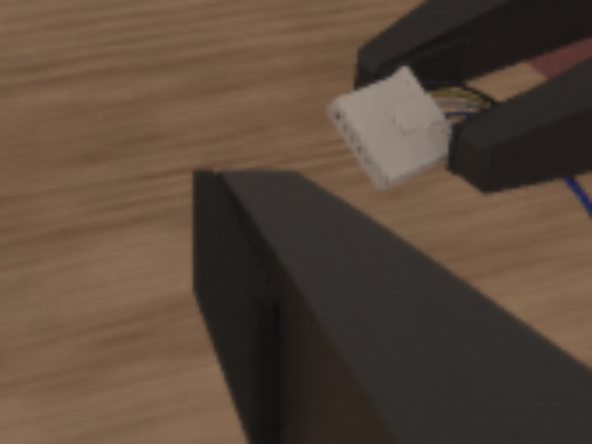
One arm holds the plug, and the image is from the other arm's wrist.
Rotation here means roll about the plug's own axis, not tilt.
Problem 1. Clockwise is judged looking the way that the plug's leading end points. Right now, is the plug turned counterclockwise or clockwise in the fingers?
counterclockwise

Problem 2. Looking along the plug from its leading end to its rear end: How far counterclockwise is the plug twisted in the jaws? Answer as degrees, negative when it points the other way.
-27.0

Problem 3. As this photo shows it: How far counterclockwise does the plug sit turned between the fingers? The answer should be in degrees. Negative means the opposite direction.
-27.0

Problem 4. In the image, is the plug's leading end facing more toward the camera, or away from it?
toward

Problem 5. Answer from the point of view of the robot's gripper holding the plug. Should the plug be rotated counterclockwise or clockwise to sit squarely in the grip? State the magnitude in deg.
27.0° clockwise
